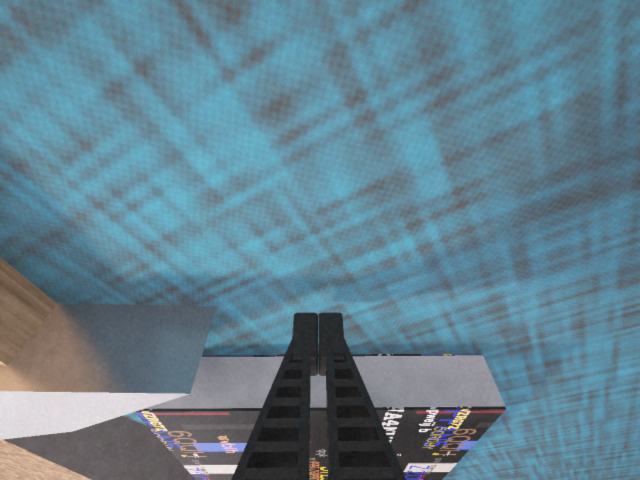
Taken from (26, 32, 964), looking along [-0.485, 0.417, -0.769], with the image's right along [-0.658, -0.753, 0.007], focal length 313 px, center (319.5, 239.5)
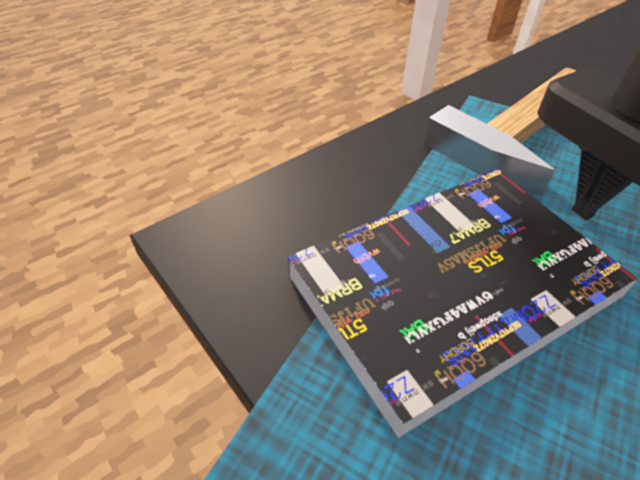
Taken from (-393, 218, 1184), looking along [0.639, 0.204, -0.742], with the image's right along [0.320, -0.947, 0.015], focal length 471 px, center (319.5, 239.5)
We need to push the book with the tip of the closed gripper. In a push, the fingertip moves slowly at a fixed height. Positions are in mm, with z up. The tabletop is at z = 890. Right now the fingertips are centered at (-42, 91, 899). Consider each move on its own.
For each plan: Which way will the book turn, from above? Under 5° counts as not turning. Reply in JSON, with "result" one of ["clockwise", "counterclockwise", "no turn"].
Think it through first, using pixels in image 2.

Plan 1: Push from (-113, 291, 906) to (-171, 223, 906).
Center of mass: (457, 277)
Path: (339, 207) to (403, 280)
Looking along the push, its line passes 40 mm right of the center of mass.
Pushing on the right turns it counterclockwise.
Answer: {"result": "counterclockwise"}

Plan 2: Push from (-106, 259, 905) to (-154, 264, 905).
Center of mass: (457, 277)
Path: (377, 211) to (356, 250)
Looking along the push, its line passes 78 mm right of the center of mass.
Pushing on the right turns it counterclockwise.
Answer: {"result": "counterclockwise"}

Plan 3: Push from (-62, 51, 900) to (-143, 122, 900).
Center of mass: (457, 277)
Path: (635, 240) to (543, 293)
Looking along the push, its line passes 42 mm left of the center of mass.
Pushing on the left turns it clockwise.
Answer: {"result": "clockwise"}

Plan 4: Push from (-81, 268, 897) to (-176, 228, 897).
Center of mass: (457, 277)
Path: (373, 197) to (394, 290)
Looking along the push, its line passes 49 mm right of the center of mass.
Pushing on the right turns it counterclockwise.
Answer: {"result": "counterclockwise"}

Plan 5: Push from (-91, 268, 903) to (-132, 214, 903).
Center of mass: (457, 277)
Path: (372, 199) to (425, 248)
Looking along the push, its line passes 1 mm right of the center of mass.
That leaves almost no lever to turn it.
Answer: {"result": "no turn"}

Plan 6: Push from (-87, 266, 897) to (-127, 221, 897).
Center of mass: (457, 277)
Path: (374, 201) to (416, 246)
Looking along the push, its line passes 4 mm right of the center of mass.
That leaves almost no lever to turn it.
Answer: {"result": "no turn"}

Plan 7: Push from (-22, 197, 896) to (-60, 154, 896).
Center of mass: (457, 277)
Path: (461, 174) to (506, 212)
Looking along the push, its line passes 90 mm left of the center of mass.
Pushing on the left turns it clockwise.
Answer: {"result": "clockwise"}

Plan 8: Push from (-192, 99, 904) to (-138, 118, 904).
Center of mass: (457, 277)
Path: (580, 355) to (551, 285)
Looking along the push, its line passes 68 mm right of the center of mass.
Pushing on the right turns it counterclockwise.
Answer: {"result": "counterclockwise"}
